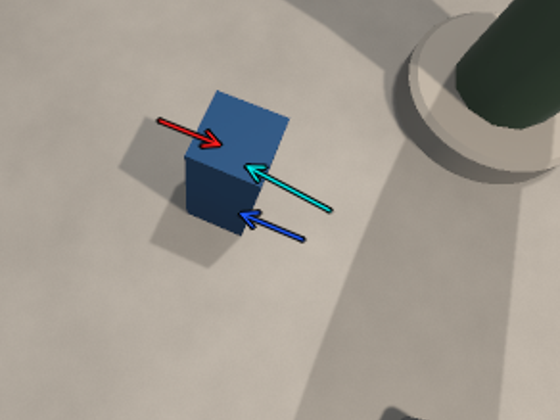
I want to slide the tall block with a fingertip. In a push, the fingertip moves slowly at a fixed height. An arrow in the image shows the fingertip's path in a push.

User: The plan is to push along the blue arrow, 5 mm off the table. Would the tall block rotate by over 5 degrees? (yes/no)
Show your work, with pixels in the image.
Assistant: The push goes from [302, 239] to [241, 213].
In the image, it goes mostly left.
The center of mass is at [230, 172]. Projected to the push's height, it's at [225, 195].
The push's line passes below the center of mass.
Pushing left, below the center of mass, turns it clockwise.
Answer: yes
